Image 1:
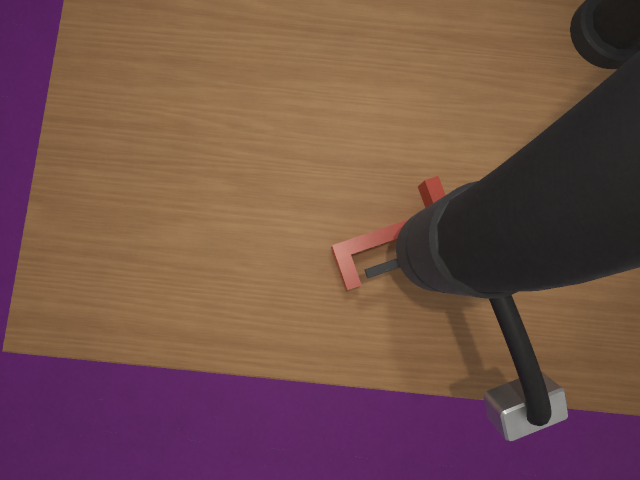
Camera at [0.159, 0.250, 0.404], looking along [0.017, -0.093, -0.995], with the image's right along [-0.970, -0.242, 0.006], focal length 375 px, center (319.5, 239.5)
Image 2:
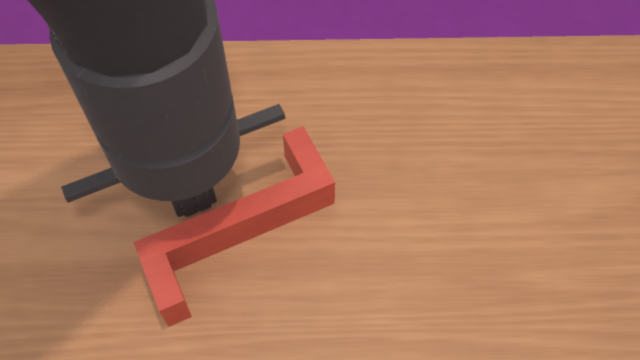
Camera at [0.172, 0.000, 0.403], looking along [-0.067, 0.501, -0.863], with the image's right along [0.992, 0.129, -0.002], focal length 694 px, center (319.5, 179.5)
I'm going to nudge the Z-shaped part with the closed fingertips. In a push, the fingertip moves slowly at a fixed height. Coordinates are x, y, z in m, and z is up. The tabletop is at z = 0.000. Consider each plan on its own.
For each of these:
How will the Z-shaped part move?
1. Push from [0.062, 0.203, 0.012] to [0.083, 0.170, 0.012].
It slides, and turns counterclockwise by about 20° (seen from above).
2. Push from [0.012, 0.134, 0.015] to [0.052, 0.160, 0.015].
It slides along with almost no turn.
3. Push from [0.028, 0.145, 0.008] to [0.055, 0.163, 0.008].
It slides along with almost no turn.
